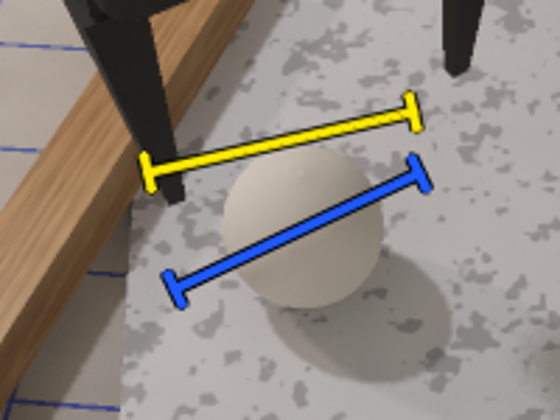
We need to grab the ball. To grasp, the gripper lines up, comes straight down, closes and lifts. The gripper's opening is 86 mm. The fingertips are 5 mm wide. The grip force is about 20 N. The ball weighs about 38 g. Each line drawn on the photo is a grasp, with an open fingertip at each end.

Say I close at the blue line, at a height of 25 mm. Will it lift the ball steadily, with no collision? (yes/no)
yes
